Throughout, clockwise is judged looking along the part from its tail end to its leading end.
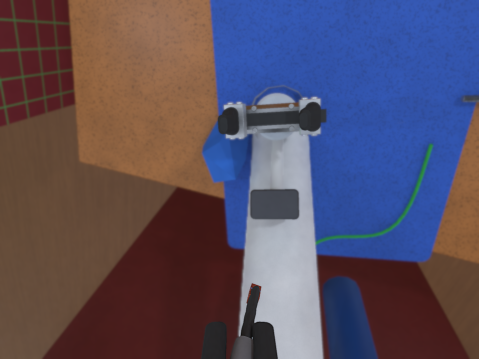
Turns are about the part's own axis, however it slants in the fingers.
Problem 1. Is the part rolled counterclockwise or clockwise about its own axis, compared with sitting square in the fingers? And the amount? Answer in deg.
clockwise, 16°
